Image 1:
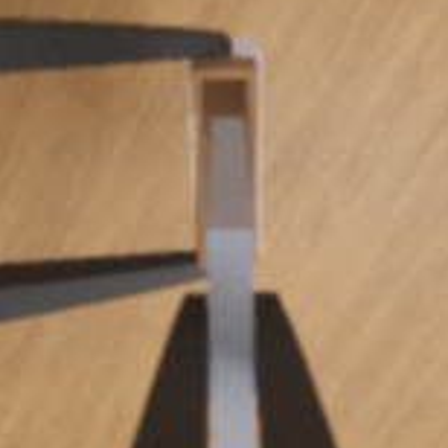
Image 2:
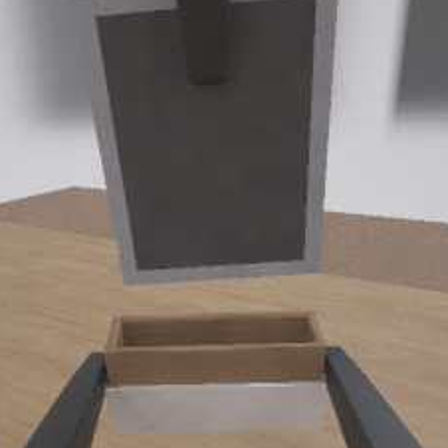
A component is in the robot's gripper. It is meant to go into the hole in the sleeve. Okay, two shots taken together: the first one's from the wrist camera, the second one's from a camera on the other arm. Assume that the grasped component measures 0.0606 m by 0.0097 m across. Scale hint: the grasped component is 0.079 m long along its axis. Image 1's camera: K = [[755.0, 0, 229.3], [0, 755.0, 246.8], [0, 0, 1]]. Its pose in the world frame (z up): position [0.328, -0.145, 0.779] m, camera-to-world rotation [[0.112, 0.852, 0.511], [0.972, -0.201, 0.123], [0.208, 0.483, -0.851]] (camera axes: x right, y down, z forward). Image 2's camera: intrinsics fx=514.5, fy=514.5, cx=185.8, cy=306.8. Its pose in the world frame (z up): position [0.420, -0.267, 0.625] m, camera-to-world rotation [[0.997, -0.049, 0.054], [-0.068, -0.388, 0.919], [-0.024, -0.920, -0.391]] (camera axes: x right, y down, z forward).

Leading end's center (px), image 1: [229, 210]
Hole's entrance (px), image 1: [226, 174]
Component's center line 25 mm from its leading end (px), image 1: [230, 245]
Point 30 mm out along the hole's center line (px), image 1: [228, 213]
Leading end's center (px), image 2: [220, 271]
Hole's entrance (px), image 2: [213, 329]
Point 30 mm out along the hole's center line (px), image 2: [210, 252]
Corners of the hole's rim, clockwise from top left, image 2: [120, 320], [306, 314], [314, 340], [114, 345]
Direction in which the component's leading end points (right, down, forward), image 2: [0.09, 0.82, 0.56]
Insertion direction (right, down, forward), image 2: [0.05, 0.83, 0.56]
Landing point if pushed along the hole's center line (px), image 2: [221, 328]
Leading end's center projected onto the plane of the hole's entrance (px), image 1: [228, 182]
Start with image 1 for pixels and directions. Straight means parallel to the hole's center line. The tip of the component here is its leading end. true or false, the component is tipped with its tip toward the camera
false
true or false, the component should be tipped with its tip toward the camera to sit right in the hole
true
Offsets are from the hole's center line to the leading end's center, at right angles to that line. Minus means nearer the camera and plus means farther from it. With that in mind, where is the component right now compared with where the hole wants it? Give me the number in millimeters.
+2.8 mm
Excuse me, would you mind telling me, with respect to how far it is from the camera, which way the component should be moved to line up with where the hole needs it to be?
Nearer the camera
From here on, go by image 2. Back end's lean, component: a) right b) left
b
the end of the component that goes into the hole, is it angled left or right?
right
